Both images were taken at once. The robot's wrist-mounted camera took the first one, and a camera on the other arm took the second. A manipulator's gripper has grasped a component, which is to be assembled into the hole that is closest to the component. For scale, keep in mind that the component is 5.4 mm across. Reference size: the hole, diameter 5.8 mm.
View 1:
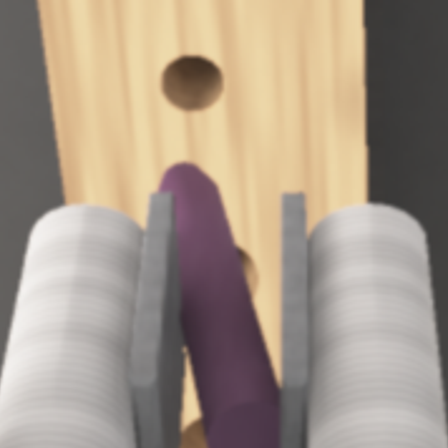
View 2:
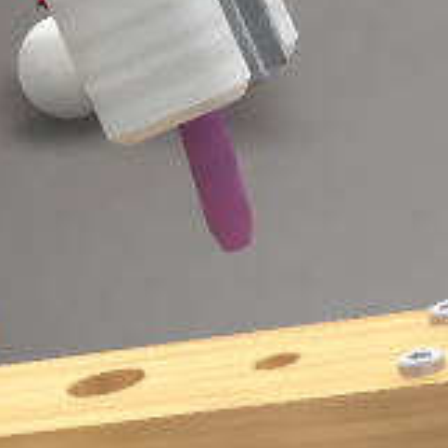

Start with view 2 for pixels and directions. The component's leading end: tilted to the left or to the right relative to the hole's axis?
Right

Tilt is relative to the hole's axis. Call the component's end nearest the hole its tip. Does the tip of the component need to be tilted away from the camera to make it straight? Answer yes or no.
no

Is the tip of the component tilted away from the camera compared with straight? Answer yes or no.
yes

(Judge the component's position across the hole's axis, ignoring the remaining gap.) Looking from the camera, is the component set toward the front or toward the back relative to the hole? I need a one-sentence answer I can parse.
It is set toward the back.

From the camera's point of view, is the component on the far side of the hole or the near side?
The far side
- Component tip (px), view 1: (182, 180)
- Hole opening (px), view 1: (193, 84)
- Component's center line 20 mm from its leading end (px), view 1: (218, 318)
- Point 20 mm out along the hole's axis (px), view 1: (177, 194)
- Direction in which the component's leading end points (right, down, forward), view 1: [-0.19, -0.43, 0.88]
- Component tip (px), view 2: (236, 244)
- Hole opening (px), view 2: (276, 360)
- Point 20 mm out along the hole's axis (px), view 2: (241, 198)
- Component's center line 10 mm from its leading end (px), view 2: (214, 167)
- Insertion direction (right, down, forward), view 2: [0.22, 0.92, 0.32]
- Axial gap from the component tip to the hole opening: 14.6 mm
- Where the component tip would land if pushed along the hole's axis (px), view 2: (261, 362)
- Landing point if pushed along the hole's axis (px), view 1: (193, 101)

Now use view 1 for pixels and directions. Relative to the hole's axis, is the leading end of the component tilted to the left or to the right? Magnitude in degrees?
Left, 11°

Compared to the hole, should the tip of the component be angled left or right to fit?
Right.

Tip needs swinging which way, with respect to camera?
Toward the camera.

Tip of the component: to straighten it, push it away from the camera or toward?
Toward
